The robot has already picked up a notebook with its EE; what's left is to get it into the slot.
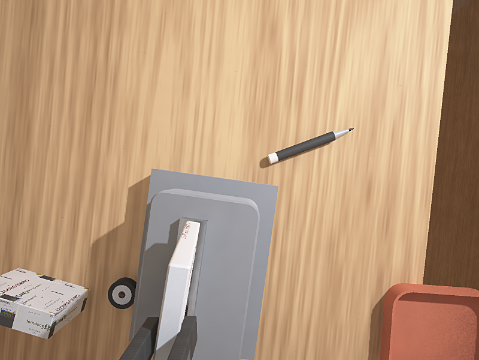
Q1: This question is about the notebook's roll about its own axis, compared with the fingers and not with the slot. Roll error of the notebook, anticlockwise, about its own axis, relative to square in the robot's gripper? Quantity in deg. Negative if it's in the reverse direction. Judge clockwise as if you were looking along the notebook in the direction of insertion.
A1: -12
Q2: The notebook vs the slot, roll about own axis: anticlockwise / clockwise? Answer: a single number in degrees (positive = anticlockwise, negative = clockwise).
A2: -2
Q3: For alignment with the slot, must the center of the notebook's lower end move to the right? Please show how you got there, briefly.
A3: Leading end at [184, 275], slot at [185, 278]
Gap along the axis ≈ 12.1 mm
Pushed straight in, it lands at [187, 269]
Its miss has a component of 2.8 px to the right
Scale that way ≈ 1.23 px/mm
Offset = 2.8 / 1.23 = 2.3 mm
So: No
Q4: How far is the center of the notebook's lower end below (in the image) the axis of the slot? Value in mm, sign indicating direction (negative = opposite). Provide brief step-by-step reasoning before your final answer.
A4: Leading end at [184, 275], slot at [185, 278]
Gap along the axis ≈ 12.1 mm
Pushed straight in, it lands at [187, 269]
Its miss has a component of 8.9 px toward the top of the picture
Scale that way ≈ 1.24 px/mm
Offset = 8.9 / 1.24 = 7.2 mm
So: -7.2
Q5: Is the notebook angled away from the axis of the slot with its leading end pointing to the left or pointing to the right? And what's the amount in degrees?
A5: Left, 7 degrees
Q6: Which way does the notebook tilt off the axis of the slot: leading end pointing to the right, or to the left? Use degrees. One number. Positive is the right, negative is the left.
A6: -7
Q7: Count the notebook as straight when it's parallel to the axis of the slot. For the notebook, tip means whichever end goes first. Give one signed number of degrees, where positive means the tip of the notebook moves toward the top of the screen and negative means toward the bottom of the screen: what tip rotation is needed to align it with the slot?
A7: -5
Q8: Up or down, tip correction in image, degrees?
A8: Down 5°
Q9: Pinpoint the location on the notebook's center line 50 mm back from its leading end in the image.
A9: [174, 313]
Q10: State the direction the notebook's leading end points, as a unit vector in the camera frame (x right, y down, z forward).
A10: [-0.09, -0.10, 0.99]
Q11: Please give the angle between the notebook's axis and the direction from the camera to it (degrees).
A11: 25 degrees
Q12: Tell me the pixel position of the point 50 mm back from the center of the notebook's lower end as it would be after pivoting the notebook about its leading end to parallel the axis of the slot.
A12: [164, 306]
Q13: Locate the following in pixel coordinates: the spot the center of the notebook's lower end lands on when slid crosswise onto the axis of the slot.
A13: [181, 284]
